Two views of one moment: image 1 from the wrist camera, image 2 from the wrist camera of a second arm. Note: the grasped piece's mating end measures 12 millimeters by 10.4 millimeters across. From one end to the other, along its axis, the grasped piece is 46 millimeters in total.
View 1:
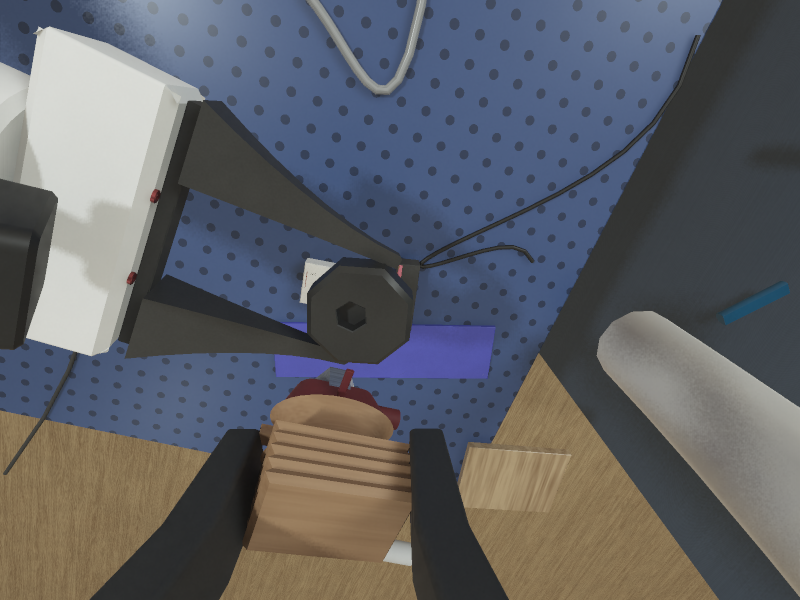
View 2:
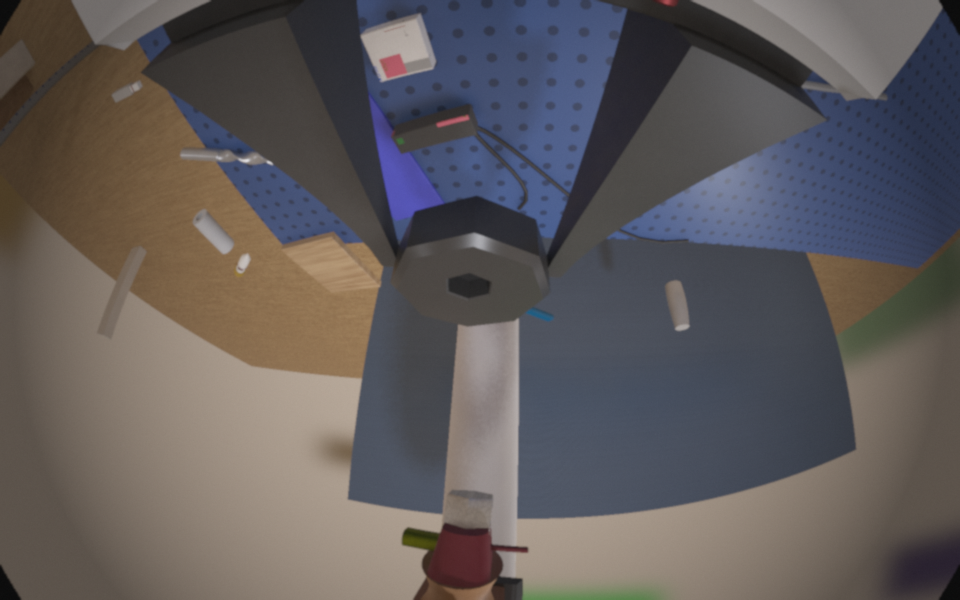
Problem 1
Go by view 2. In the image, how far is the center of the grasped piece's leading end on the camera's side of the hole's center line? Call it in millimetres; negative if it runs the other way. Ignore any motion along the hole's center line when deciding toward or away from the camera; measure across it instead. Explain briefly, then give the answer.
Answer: View 2: tip at (471, 494), hole at (468, 287)
View 1: tip at (335, 381), hole at (351, 317)
Let g be the gap along the axis, d the offset away from view 2's camera, and s the offset to the right in view 2
s ≈ 3.4 mm
In view 2 it looks 47.1 mm out along the axis: 0.84 g + 0.54 d - 0.01 s = 47.1
In view 1 it looks 0.0 mm across the axis (right is positive): 0.98 d + 0.19 s = 0.0
Solving: g = 56.5 mm, d = -0.7 mm
So: +0.7
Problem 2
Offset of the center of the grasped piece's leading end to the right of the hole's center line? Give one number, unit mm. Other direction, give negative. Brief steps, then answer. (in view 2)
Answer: Tip at (471, 494), hole at (468, 287)
Gap along the axis ≈ 56.3 mm
Pushed straight in, it lands at (480, 287)
Its miss has a component of 11.7 px to the right
Scale that way ≈ 3.46 px/mm
Offset = 11.7 / 3.46 = 3.4 mm
So: +3.4
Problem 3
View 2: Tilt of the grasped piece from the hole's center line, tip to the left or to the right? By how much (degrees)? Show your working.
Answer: Tip at (471, 494)
20 mm back along its center line: (462, 569)
If it were straight, that would be at (467, 574)
The difference has a component of 5.3 px to the left
At about 4.35 px/mm, that's 5.3 / 4.35 = 1.2 mm
Its tail end leans asin(1.2 / 20) = 3° that way, so its tip points to the right
So: right, 3 degrees
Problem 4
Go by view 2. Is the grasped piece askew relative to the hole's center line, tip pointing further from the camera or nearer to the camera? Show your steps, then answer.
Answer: Tip at (471, 494)
20 mm back along its center line: (462, 569)
If it were straight, that would be at (467, 574)
The difference has a component of 3.1 px further from the camera
At about 1.02 px/mm, that's 3.1 / 1.02 = 3.0 mm
Its tail end leans asin(3.0 / 20) = 9° that way, so its tip points nearer to the camera
So: nearer
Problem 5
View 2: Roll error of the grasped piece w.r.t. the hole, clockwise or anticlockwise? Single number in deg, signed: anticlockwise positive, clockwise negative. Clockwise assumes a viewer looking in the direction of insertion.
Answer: +7
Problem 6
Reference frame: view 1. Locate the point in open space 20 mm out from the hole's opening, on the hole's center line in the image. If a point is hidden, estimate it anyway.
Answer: (345, 337)
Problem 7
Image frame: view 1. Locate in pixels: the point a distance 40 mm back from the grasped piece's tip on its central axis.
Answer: (331, 500)
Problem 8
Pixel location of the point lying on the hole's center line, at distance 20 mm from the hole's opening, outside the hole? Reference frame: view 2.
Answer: (464, 351)
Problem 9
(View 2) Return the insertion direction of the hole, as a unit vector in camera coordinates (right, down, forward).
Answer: [0.04, -0.86, 0.51]
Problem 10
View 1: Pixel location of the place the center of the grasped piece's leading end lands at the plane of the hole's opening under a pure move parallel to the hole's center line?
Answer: (353, 310)
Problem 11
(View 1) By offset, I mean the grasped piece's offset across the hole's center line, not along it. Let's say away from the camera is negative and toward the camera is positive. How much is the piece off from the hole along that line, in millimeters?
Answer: +3.4 mm
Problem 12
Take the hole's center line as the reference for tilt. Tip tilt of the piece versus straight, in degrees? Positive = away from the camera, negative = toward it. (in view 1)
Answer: -5°
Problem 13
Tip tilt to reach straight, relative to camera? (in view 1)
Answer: 5° away from the camera.
